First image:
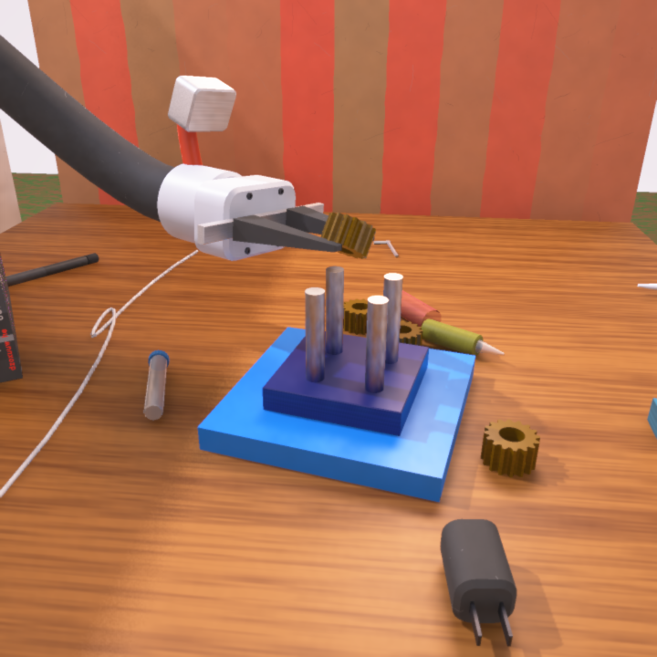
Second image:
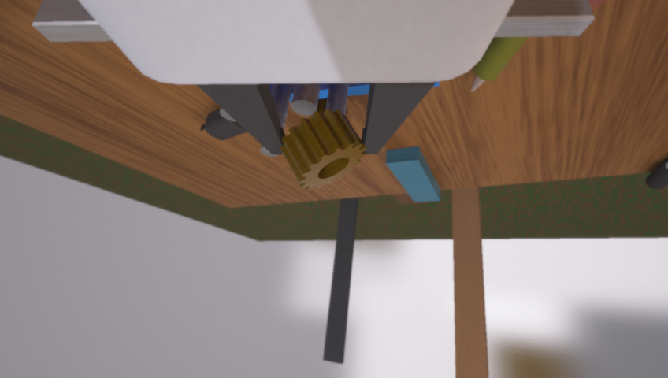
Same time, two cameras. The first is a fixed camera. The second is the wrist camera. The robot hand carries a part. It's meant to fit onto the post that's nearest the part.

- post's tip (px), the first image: (335, 269)
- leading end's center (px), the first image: (342, 249)
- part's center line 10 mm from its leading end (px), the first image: (347, 235)
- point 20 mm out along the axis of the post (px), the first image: (335, 240)
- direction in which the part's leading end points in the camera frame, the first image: [-0.34, 0.94, -0.06]
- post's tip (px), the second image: (303, 108)
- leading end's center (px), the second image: (313, 134)
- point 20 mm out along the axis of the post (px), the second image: (297, 146)
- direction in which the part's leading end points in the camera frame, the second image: [-0.48, -0.82, 0.31]
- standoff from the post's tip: 12.3 mm
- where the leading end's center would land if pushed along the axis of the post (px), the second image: (316, 111)
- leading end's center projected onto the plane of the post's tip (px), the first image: (342, 267)
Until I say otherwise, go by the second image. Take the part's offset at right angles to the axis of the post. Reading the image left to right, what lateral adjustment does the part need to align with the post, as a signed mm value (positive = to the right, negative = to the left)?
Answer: -6.2 mm
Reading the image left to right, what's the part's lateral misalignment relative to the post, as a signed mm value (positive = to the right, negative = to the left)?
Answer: +6.2 mm
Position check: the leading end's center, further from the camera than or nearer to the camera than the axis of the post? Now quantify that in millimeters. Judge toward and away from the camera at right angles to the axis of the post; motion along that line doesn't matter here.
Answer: further, 0.8 mm
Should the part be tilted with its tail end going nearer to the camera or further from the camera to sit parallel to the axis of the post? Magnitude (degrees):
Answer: further, 6.7°
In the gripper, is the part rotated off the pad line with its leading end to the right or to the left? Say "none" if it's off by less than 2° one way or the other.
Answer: left
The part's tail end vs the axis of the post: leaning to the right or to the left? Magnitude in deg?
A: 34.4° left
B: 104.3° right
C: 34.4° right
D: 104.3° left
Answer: C
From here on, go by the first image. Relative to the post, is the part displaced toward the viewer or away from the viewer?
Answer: Away from the viewer
